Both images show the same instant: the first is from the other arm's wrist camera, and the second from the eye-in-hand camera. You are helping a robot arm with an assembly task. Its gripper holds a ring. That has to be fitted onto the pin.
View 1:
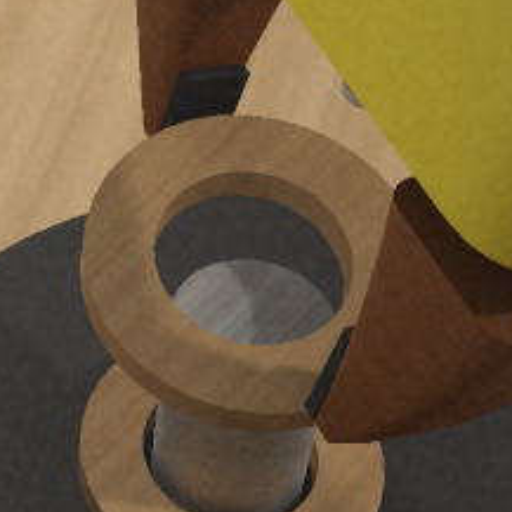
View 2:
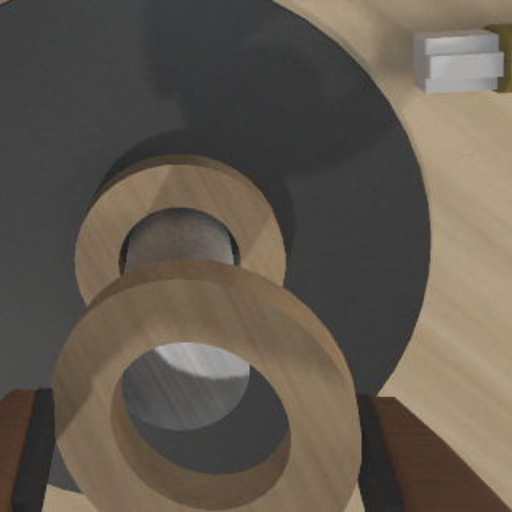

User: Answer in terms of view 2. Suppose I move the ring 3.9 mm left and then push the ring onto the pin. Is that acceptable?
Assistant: Not yet. Tilt the ring's rear end 10° right and 3° away from the camera, pivoting on its leading end. Then make that move, and push it straight on.
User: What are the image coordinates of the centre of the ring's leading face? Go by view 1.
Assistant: (245, 277)
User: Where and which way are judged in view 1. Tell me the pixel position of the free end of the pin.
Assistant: (253, 324)
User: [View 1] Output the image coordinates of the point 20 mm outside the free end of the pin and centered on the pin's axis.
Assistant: (270, 234)
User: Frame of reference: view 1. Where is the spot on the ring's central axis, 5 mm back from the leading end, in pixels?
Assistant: (251, 260)
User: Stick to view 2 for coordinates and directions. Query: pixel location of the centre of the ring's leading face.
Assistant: (204, 396)
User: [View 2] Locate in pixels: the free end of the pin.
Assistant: (179, 369)
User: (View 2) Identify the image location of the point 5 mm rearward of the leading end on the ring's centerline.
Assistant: (199, 420)
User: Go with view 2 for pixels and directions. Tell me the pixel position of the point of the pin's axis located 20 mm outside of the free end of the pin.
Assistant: (179, 473)
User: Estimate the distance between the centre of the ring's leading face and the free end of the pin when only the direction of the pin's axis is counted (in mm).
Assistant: 6.1
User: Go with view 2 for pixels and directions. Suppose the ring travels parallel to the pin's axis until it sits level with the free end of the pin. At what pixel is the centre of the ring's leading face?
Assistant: (202, 369)
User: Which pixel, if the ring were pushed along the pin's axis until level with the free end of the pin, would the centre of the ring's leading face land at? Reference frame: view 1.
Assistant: (241, 303)
